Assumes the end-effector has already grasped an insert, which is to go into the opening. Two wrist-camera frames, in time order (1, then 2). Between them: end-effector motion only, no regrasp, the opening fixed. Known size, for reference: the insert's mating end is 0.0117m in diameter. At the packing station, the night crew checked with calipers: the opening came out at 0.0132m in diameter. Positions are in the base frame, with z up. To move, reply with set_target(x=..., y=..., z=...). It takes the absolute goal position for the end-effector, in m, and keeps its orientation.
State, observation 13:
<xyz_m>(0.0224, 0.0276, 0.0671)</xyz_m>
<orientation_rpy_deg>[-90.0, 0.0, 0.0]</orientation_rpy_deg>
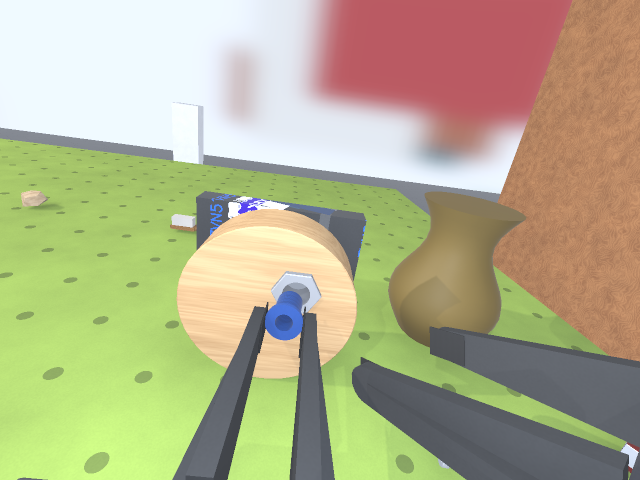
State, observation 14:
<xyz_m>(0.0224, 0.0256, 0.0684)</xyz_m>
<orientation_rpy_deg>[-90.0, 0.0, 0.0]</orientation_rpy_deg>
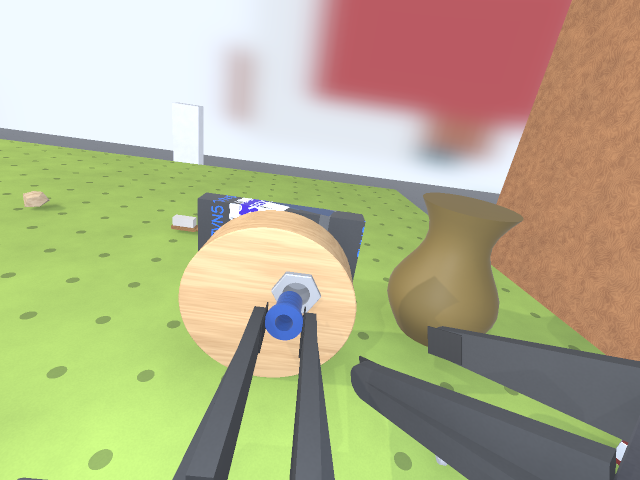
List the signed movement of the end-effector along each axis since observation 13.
(0.0000, -0.0020, 0.0013)
